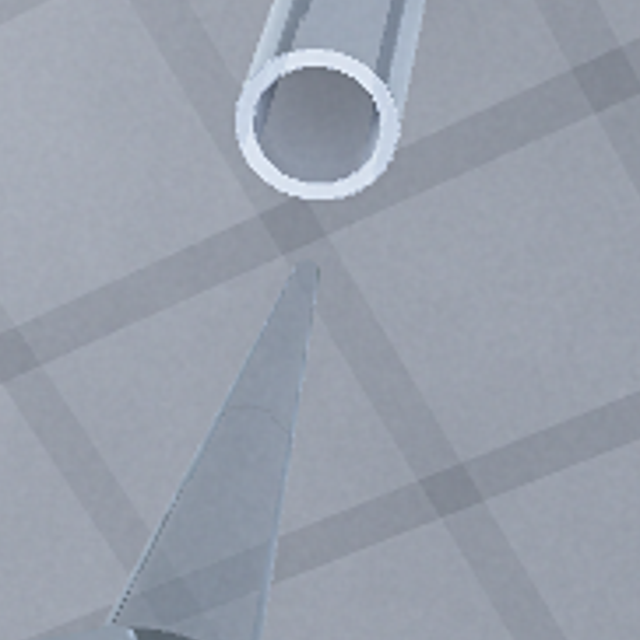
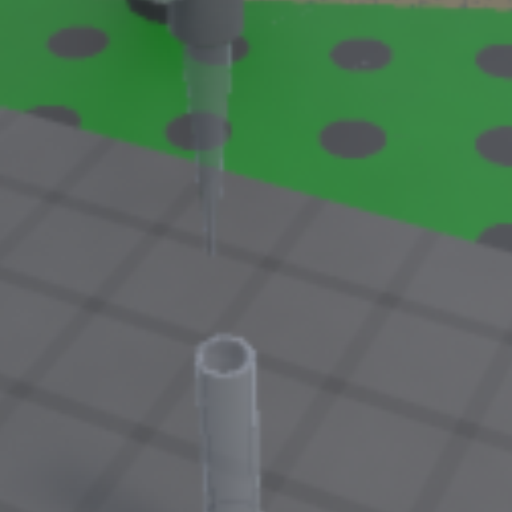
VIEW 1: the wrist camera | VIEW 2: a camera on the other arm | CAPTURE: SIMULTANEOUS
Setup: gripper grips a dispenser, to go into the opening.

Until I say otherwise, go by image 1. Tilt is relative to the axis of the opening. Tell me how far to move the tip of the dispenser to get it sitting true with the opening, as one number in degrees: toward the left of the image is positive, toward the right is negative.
2°
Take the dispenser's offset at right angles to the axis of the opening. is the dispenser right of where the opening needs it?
yes
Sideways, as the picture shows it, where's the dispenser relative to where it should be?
Too far right
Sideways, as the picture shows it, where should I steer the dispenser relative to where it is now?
Further left
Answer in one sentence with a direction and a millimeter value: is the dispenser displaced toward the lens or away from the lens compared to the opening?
It is displaced 1.1 mm toward the lens.
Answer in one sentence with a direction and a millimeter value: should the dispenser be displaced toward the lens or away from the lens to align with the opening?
It should be displaced 1.1 mm away from the lens.
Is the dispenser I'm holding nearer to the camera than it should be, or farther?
It's nearer than it should be.
